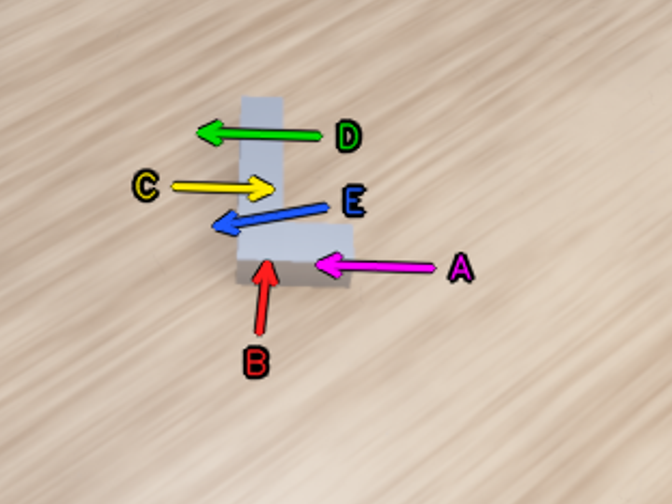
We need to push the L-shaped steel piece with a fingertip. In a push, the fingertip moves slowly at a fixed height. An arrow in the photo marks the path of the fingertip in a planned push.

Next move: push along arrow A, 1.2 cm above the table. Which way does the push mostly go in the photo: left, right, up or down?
left

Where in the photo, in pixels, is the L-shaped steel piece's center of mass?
(274, 203)

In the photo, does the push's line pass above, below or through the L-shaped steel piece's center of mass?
Below it

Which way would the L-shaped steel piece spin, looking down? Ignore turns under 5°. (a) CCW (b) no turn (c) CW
c
